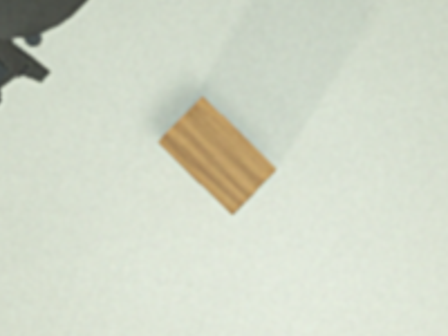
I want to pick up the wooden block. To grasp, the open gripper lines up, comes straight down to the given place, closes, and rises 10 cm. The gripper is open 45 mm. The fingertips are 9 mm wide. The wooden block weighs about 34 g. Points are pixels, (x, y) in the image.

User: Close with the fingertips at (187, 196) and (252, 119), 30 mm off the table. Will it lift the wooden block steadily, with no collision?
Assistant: Yes.
